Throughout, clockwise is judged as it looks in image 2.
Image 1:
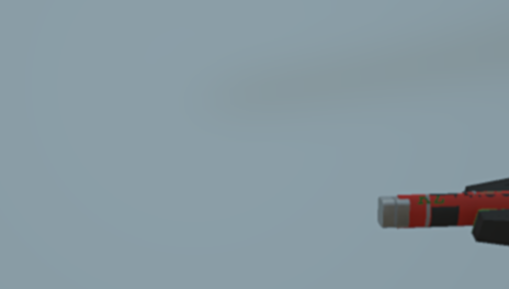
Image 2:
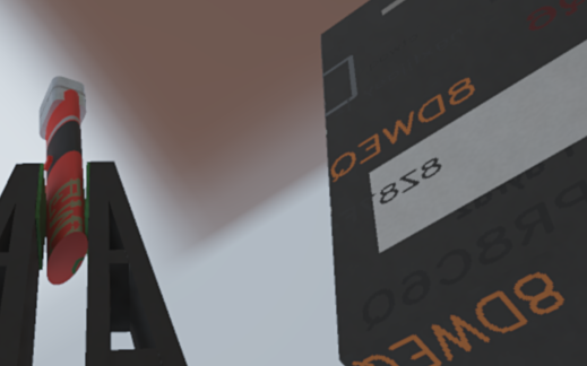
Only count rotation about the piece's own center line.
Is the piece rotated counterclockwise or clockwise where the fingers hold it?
clockwise

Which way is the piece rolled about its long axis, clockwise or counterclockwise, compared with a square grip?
clockwise
